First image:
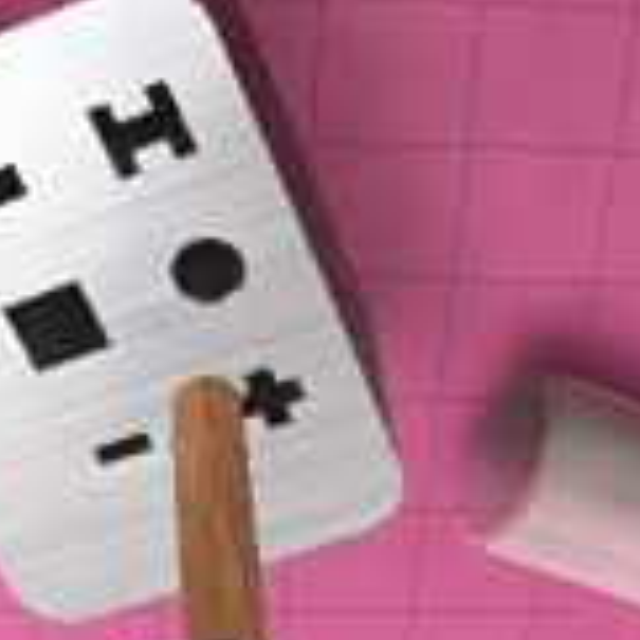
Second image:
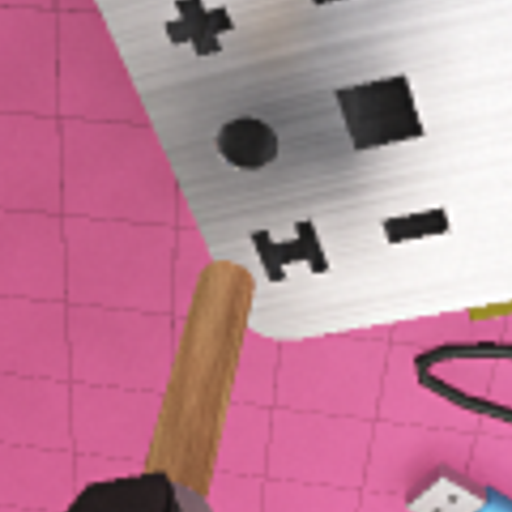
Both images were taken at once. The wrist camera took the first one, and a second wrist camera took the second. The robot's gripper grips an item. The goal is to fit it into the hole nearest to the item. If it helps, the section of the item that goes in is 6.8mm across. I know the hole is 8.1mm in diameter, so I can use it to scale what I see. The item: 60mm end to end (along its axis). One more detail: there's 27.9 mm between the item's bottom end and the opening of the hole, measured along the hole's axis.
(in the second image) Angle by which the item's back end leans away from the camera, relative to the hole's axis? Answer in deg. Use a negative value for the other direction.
-1.2
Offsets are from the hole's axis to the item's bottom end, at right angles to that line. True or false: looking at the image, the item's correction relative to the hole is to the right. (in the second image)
False
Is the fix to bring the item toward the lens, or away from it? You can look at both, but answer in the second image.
Toward the lens, 2 mm.
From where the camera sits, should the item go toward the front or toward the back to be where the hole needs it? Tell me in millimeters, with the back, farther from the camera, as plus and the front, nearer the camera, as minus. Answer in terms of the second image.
-2 mm
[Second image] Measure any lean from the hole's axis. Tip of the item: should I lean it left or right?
Left.
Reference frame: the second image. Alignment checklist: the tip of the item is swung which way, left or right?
right
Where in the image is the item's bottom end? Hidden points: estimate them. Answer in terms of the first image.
[206, 399]
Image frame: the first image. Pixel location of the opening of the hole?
[208, 271]
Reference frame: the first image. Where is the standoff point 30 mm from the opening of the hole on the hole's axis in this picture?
[214, 426]
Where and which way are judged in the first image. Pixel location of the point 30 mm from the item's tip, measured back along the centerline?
[222, 615]
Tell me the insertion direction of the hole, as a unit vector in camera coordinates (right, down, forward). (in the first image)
[-0.02, -0.66, 0.76]
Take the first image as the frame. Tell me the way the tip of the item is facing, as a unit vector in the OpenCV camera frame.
[-0.05, -0.67, 0.74]
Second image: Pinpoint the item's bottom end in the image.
[227, 279]
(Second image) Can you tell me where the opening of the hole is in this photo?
[247, 144]
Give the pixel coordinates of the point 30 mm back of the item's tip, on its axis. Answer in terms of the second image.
[182, 454]
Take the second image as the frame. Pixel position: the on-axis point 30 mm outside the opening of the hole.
[219, 278]
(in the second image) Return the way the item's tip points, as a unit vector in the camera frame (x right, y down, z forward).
[0.20, -0.67, 0.72]
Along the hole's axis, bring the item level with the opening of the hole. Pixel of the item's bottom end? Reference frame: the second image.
[252, 155]
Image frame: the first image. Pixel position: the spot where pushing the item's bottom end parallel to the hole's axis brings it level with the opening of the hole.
[202, 258]
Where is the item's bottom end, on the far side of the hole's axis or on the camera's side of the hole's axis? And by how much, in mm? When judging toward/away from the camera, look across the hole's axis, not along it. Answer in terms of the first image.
Camera's side, 2 mm
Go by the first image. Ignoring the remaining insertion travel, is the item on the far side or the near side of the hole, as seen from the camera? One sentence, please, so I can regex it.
It is on the near side.
